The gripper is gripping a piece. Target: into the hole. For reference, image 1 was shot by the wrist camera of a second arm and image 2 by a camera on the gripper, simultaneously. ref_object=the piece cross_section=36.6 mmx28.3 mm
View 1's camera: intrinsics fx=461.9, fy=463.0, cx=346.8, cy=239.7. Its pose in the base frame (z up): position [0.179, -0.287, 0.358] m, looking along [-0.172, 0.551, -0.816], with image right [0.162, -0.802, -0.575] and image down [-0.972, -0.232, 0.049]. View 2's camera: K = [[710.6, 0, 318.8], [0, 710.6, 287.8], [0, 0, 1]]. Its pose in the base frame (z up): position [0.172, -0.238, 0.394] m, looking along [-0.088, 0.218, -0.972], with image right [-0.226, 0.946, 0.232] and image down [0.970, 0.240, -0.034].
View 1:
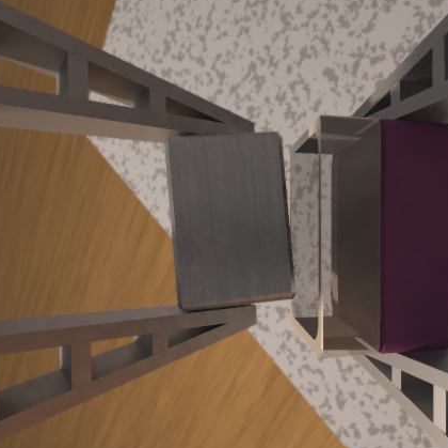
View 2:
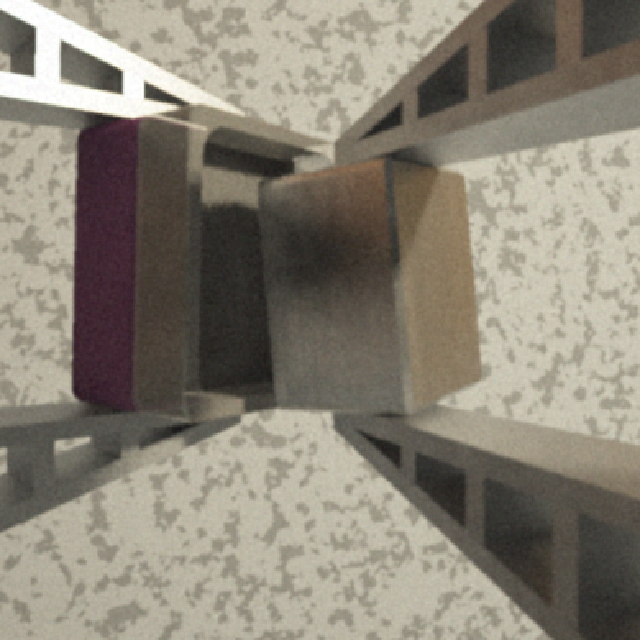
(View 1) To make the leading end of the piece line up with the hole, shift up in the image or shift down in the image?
Down
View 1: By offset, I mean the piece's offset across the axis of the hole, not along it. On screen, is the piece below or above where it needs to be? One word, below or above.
above
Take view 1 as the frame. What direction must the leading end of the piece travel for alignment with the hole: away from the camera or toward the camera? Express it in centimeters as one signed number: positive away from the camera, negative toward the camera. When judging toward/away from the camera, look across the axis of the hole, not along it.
-0.58
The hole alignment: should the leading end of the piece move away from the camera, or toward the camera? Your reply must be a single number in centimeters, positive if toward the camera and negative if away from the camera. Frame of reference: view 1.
0.58
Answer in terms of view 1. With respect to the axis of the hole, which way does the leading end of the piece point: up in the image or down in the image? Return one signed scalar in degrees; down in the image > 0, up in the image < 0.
-5
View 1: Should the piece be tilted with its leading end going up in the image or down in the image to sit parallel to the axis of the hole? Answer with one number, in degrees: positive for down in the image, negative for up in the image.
5
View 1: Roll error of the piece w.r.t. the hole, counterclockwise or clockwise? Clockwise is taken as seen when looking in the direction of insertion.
Counterclockwise
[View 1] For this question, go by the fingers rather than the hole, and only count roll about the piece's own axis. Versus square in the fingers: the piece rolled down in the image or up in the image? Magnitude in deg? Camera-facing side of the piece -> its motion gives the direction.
3° up
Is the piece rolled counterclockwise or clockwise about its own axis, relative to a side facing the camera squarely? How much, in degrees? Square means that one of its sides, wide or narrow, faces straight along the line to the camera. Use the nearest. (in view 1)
5° counterclockwise
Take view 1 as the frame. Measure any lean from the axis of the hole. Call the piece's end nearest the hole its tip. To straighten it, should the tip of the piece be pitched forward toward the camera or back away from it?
The tip should be pitched back away from the camera.
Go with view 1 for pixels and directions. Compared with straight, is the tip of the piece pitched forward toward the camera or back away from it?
The tip is pitched forward toward the camera.
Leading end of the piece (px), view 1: (284, 219)
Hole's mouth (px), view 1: (302, 236)
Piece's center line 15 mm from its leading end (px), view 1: (220, 224)
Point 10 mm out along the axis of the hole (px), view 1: (259, 236)
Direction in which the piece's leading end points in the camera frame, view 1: [0.97, -0.09, 0.21]
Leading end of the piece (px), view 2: (313, 291)
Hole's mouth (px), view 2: (276, 267)
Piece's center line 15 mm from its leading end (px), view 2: (389, 284)
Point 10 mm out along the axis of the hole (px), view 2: (323, 267)
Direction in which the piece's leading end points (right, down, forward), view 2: [-0.83, 0.07, 0.55]
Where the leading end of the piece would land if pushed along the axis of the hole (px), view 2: (297, 290)
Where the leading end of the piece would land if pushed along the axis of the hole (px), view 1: (298, 219)
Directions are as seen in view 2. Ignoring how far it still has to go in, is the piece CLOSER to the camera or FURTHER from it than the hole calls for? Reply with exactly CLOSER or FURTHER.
FURTHER
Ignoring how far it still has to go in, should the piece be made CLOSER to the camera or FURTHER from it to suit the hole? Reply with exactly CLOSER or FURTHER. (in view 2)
CLOSER
